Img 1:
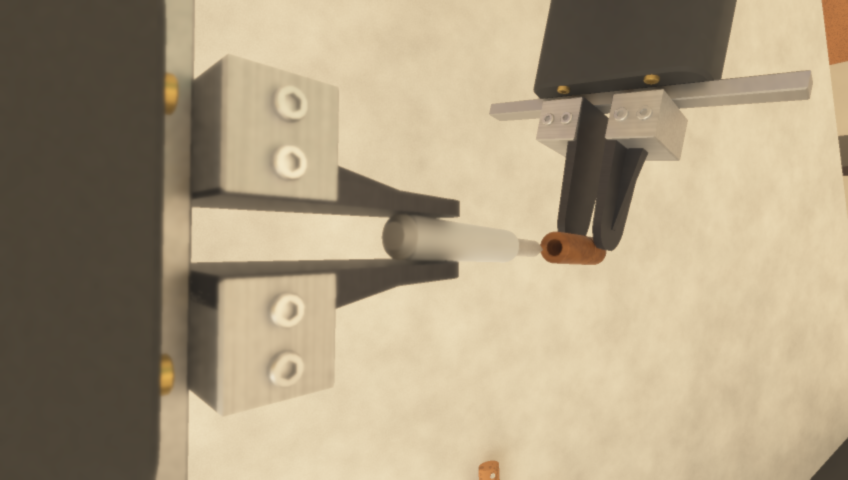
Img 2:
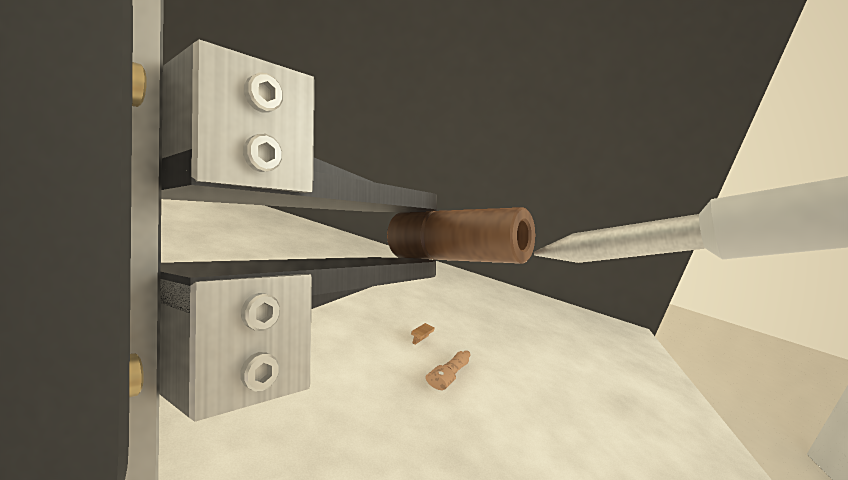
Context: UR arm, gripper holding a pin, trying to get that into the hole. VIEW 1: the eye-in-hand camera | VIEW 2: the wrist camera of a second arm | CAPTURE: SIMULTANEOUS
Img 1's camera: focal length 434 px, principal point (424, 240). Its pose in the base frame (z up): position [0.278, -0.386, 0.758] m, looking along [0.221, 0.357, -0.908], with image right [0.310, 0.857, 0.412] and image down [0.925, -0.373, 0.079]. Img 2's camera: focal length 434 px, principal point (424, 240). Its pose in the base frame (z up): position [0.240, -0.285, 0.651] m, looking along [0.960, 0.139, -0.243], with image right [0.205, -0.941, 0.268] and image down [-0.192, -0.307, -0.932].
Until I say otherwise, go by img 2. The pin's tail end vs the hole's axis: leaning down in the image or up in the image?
Up
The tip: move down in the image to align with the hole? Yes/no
No
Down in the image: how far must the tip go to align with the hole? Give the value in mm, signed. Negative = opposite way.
-3.7
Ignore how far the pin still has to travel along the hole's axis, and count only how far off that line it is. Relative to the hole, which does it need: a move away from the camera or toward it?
toward
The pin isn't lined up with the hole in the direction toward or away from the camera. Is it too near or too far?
Too far
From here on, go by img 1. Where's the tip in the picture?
(541, 249)
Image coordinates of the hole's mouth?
(553, 247)
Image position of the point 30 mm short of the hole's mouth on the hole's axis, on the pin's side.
(506, 242)
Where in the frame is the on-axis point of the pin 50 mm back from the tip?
(474, 243)
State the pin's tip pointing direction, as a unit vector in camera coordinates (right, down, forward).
[0.58, 0.05, 0.81]
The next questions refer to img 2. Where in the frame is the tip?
(534, 253)
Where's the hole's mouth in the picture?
(524, 235)
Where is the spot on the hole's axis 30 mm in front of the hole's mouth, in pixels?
(695, 235)
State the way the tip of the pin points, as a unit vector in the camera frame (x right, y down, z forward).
[-0.77, 0.14, 0.62]
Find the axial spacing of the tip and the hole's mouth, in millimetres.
1.6 mm
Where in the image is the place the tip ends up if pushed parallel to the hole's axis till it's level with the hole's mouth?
(527, 253)
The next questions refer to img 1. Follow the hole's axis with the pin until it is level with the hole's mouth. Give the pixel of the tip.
(543, 249)
